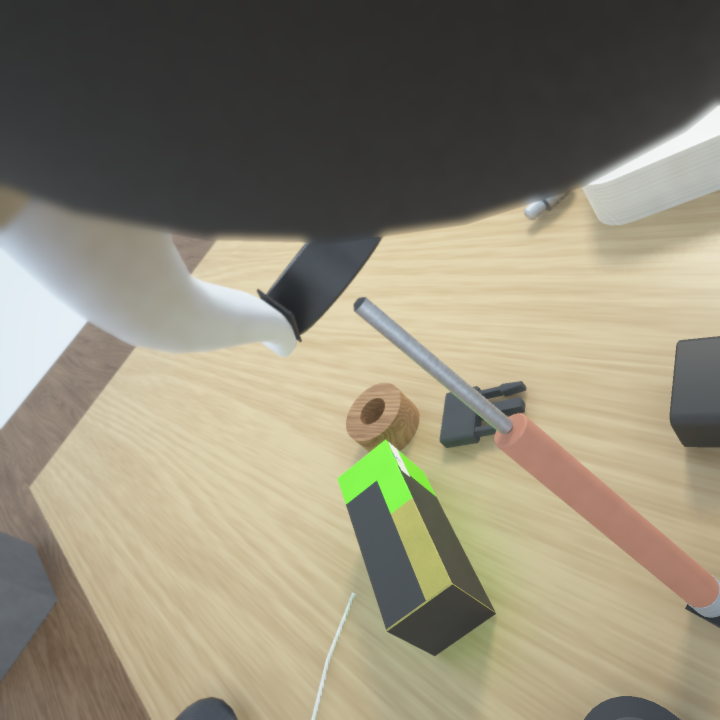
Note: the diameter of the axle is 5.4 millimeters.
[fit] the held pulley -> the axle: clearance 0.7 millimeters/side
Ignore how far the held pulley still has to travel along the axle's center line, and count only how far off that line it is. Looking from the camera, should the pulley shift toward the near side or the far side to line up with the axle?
Near side
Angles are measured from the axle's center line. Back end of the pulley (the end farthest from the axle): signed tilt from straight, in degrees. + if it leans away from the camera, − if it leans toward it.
2°
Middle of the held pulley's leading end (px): [341, 280]
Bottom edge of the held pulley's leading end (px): [297, 335]
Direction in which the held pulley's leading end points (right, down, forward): [0.77, 0.60, 0.22]
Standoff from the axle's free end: 6.2 mm
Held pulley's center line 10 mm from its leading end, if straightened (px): [314, 258]
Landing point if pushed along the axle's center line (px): [357, 294]
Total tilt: 2°
